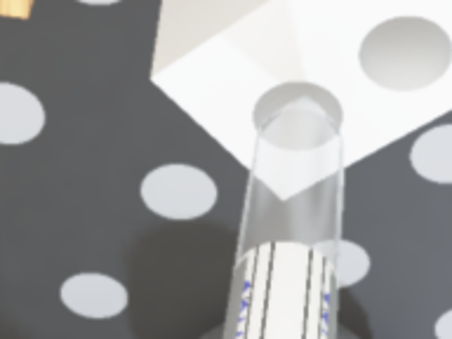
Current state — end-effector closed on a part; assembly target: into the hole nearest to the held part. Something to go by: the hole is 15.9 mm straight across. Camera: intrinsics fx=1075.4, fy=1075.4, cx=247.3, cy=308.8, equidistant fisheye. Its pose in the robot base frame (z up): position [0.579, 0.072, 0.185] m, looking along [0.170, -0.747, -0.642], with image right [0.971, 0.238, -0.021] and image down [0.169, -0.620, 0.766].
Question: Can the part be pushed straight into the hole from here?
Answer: No. Swing the part's tail end 4° to the right and 7° away from the viewer, pivoting on its tip. Move the part 1.1 mm to the left and 4.4 mm away from the viewer. Then push it straight in.
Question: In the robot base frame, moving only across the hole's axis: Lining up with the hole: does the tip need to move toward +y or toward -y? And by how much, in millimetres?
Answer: -y, 4.6 mm
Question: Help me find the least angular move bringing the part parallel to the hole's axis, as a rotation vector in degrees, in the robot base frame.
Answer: [5, 6, 0]
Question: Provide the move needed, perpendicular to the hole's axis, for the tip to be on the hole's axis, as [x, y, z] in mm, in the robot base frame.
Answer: [0.2, -4.6, 0.0]
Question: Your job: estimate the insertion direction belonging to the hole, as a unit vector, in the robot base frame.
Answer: [0.00, 0.00, -1.00]
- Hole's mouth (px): (297, 117)
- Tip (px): (304, 103)
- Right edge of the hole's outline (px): (343, 116)
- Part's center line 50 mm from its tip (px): (282, 308)
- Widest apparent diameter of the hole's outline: 92 px
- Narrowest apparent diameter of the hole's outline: 70 px
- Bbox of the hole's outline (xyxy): [251, 80, 343, 151]
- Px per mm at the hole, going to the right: 5.8
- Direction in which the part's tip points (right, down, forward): [0.10, -0.69, 0.72]
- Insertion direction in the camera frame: [0.02, -0.77, 0.64]
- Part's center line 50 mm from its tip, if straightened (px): (309, 337)
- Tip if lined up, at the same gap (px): (297, 123)
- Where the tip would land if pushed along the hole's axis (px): (303, 96)
